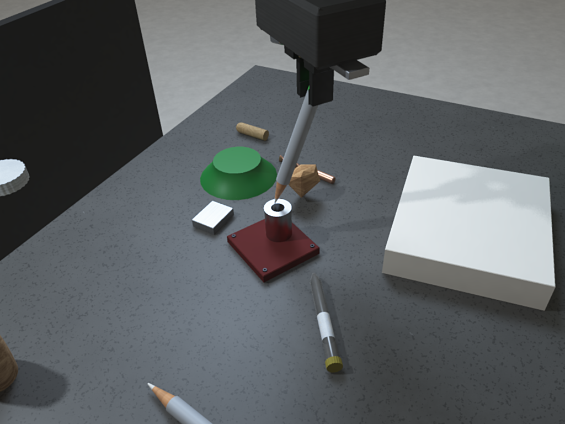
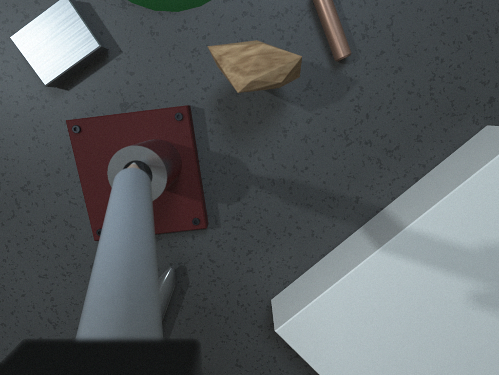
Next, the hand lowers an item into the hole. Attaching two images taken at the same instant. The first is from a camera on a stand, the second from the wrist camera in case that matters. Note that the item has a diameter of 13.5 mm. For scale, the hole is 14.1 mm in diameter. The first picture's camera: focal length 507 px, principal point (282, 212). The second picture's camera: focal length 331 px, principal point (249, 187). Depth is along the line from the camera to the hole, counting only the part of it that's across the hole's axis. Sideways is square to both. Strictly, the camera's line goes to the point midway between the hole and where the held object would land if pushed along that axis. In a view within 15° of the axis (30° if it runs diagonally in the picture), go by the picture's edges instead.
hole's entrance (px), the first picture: (277, 207)
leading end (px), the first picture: (274, 203)
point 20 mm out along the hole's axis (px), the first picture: (276, 191)
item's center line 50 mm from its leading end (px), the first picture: (289, 163)
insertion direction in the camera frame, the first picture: [0.03, 0.77, 0.64]
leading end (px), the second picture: (134, 163)
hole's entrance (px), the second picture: (137, 175)
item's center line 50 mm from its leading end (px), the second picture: (130, 206)
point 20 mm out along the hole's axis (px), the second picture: (121, 184)
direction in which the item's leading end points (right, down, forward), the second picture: [-0.29, -0.34, 0.90]
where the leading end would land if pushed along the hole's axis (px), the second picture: (135, 163)
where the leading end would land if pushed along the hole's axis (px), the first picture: (274, 204)
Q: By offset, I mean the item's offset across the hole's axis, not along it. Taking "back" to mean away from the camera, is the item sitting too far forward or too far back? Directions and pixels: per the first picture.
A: too far back
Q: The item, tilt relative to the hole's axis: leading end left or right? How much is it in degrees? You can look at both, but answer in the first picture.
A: left, 18°
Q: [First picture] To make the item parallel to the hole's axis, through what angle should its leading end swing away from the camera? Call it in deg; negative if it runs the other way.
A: 1
